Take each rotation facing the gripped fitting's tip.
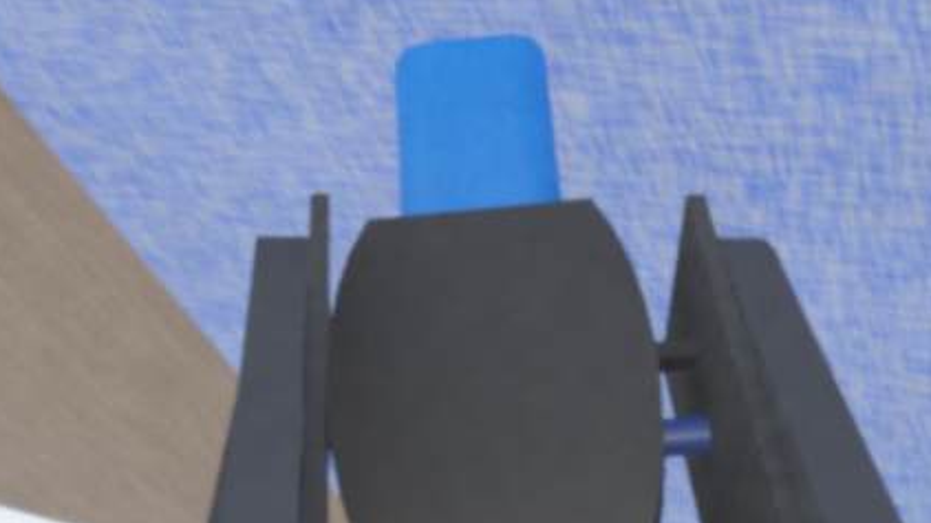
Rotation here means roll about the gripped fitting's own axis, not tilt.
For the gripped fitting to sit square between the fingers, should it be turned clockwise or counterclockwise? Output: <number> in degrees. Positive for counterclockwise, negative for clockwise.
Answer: 10
